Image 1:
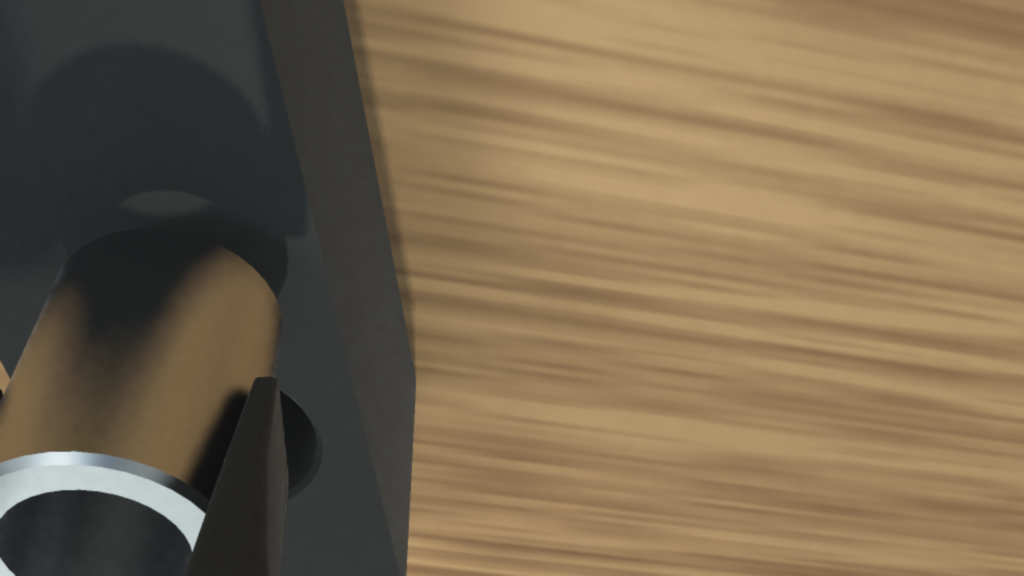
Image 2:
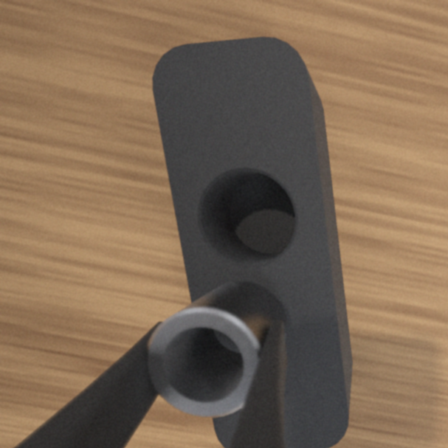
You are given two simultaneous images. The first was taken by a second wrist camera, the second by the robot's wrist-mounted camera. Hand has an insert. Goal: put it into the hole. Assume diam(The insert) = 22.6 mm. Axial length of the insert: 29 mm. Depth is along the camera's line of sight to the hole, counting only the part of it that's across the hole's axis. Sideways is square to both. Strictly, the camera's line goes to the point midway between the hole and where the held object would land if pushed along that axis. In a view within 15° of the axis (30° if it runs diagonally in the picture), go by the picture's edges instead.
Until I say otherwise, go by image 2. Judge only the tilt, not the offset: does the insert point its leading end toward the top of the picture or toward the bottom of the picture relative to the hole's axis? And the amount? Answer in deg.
0°
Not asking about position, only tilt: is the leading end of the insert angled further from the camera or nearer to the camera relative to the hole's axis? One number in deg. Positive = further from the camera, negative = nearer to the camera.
0
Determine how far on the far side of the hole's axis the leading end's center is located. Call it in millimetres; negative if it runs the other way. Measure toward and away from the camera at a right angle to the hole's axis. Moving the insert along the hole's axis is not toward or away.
+14.3
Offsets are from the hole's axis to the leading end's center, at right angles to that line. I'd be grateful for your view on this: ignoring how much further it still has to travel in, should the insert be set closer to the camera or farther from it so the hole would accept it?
closer
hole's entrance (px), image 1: (214, 445)
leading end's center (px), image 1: (169, 318)
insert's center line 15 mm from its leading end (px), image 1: (134, 428)
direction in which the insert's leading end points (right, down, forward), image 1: [-0.03, -0.64, 0.77]
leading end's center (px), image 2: (243, 324)
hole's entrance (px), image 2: (247, 218)
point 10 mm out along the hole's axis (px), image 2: (237, 220)
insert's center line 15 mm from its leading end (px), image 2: (225, 343)
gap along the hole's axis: 7.0 mm
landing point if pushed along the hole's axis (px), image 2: (249, 317)
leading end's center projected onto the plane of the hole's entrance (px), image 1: (183, 274)
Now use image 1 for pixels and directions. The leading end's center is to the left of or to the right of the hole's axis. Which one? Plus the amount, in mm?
8.1 mm left
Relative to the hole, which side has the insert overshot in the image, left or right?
Left
